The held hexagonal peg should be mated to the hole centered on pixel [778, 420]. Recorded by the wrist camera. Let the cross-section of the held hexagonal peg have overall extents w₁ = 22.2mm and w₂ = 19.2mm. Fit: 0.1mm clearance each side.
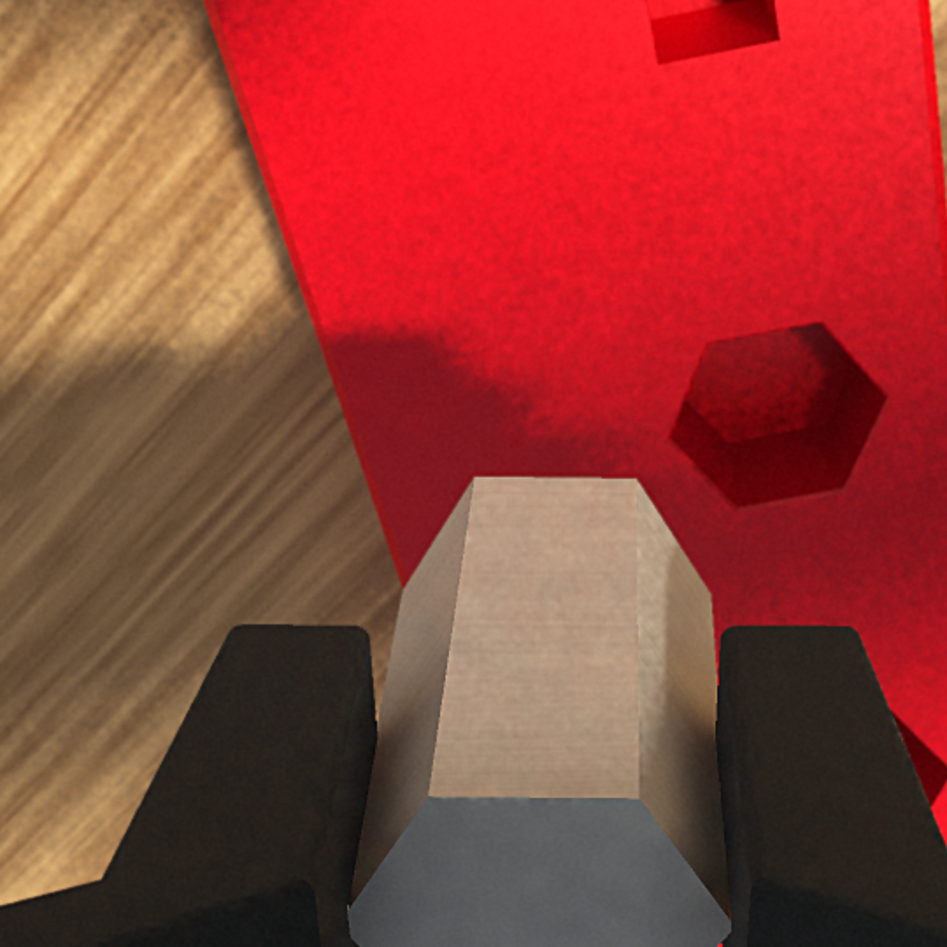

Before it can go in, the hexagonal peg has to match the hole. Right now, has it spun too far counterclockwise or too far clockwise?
clockwise
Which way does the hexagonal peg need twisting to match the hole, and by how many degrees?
Counterclockwise, 12°
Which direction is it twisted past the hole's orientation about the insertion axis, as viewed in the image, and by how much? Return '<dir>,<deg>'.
clockwise,12
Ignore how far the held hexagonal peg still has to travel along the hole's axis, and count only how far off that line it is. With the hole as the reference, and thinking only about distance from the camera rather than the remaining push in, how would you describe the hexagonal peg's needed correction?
Further from the camera
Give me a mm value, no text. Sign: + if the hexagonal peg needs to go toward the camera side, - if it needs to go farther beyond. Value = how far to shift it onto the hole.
-16.3
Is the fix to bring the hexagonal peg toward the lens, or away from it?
Away from the lens, 16.3 mm.
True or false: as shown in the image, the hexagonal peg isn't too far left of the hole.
False
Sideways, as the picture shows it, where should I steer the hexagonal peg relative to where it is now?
Further right
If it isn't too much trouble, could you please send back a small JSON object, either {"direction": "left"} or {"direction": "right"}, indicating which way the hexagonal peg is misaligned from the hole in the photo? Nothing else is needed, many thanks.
{"direction": "left"}
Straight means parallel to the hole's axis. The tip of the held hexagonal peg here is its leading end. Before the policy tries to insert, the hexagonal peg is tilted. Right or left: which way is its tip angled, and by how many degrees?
Right, 2 degrees
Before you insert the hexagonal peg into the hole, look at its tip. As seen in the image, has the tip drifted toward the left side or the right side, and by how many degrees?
The right side, 2 degrees
